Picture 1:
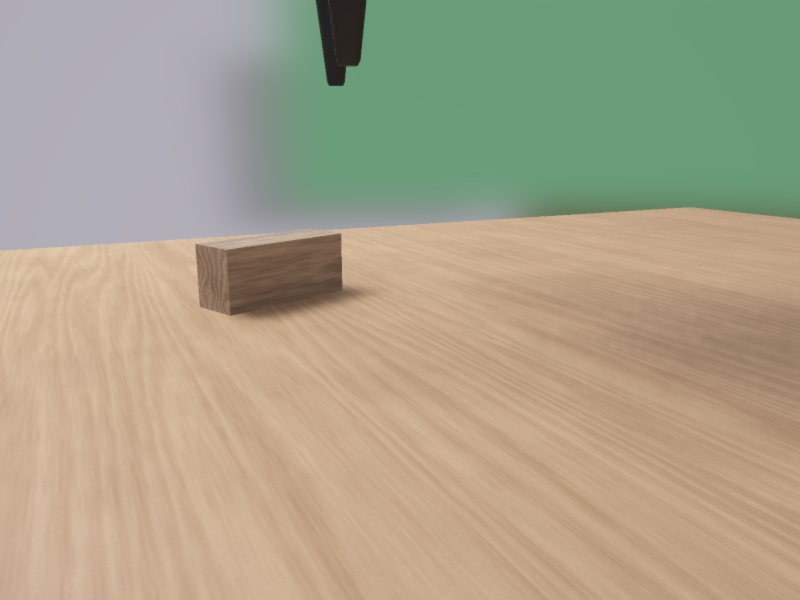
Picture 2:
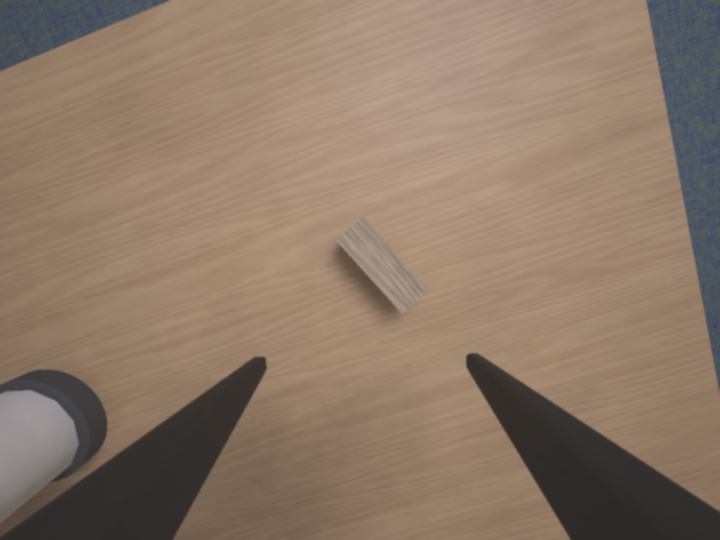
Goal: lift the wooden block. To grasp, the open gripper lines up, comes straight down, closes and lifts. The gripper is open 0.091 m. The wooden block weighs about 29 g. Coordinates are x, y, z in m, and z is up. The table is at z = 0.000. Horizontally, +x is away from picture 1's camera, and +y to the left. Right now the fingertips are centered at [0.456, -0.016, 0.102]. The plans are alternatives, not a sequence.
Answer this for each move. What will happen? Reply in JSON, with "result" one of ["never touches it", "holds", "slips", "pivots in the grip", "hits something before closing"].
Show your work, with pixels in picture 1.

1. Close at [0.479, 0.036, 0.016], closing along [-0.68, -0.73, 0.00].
Open fingertips: [198, 249] and [303, 271]
Their height above the table: 0.016 m
Way in: clear.
The fingers overlap it by 0.013 m from their tips.
Width at the pads: 0.024 m
Once gripped, the pads press on it head-on.
Weight: about 29 g
Center of mass: [273, 268], 0.001 m horizontally from the middle of where it's gripped
The pads can hold that.
Answer: {"result": "holds"}

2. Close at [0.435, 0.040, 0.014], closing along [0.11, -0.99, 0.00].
Open fingertips: [109, 285] and [319, 280]
Their height above the table: 0.014 m
Way in: clear.
The fingers overlap it by 0.016 m from their tips.
They meet a corner or a slope.
That's too steep for friction to hold.
Answer: {"result": "slips"}

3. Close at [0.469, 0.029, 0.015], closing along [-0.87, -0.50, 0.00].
Open fingertips: [229, 253] and [288, 283]
Their height above the table: 0.015 m
Way in: clear.
The fingers overlap it by 0.015 m from their tips.
Width at the pads: 0.025 m
Once gripped, the pads press on it about 10° from head-on.
Weight: about 29 g
Center of mass: [273, 268], 0.006 m horizontally from the middle of where it's gripped
The pads can hold that.
Answer: {"result": "holds"}

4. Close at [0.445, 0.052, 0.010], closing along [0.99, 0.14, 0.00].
Open fingertips: [208, 268] and [176, 311]
Their height above the table: 0.010 m
Way in: clear.
The fingers overlap it by 0.020 m from their tips.
They meet a corner or a slope.
That's too steep for friction to hold.
Answer: {"result": "slips"}

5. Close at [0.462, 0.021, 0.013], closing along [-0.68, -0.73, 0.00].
Open fingertips: [218, 261] and [333, 286]
Their height above the table: 0.013 m
Way in: clear.
The fingers overlap it by 0.016 m from their tips.
Width at the pads: 0.023 m
Once gripped, the pads press on it head-on.
Weight: about 29 g
Center of mass: [273, 268], 0.002 m horizontally from the middle of where it's gripped
The pads can hold that.
Answer: {"result": "holds"}
